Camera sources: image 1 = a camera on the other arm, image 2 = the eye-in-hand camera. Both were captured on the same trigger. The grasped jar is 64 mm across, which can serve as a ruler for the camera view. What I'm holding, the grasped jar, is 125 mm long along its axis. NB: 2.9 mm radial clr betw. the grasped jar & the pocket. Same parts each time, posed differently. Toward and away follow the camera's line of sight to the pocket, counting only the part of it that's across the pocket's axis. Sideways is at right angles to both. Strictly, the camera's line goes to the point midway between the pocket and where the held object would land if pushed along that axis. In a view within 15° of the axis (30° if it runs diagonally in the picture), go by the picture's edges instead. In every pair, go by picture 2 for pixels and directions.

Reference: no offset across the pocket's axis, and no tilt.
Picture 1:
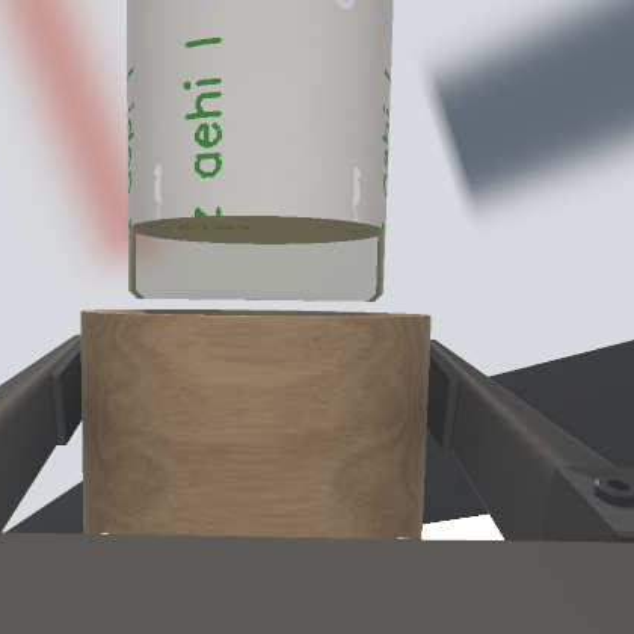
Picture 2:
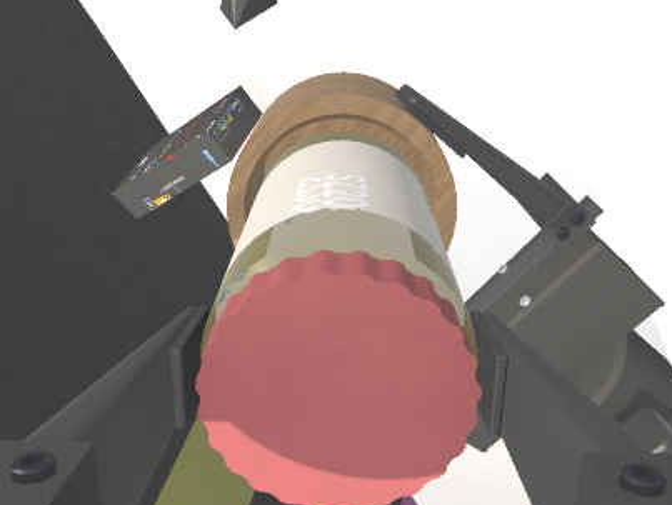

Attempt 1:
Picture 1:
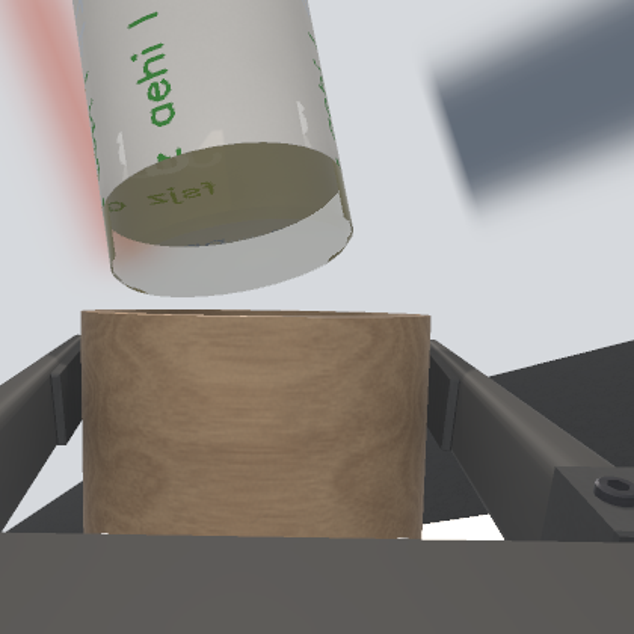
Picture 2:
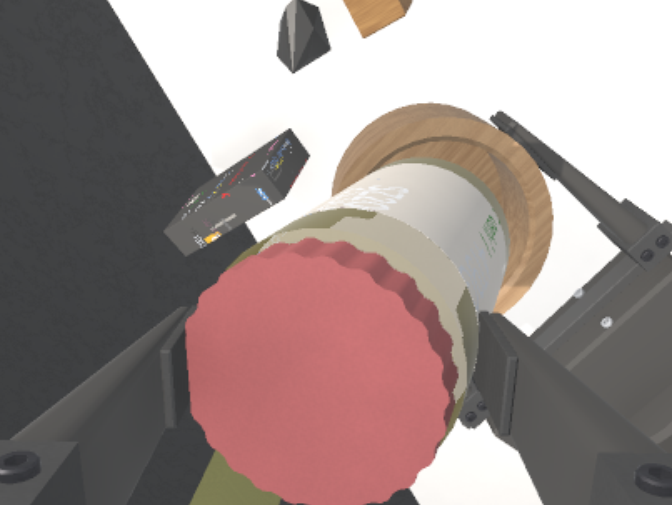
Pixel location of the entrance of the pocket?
[440, 234]
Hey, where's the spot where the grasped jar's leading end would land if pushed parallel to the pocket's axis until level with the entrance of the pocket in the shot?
[418, 235]

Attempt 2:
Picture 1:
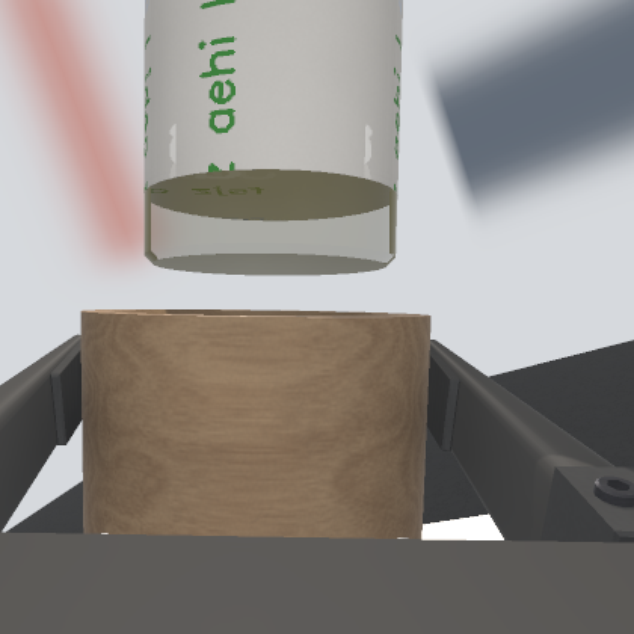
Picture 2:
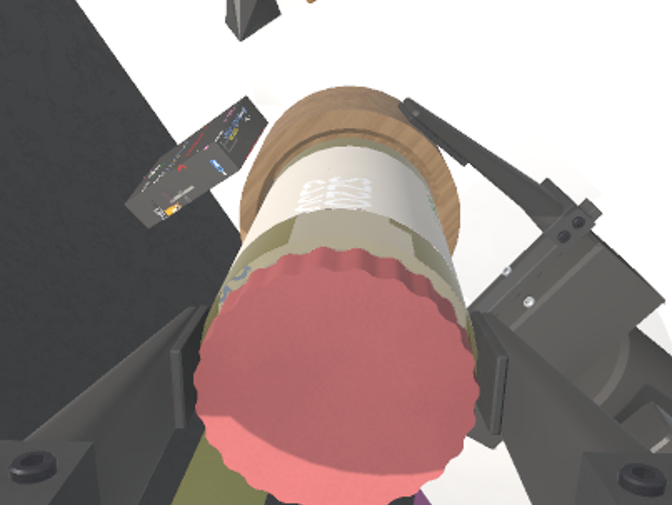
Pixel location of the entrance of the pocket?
[349, 224]
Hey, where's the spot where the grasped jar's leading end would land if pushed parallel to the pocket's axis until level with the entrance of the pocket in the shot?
[349, 214]
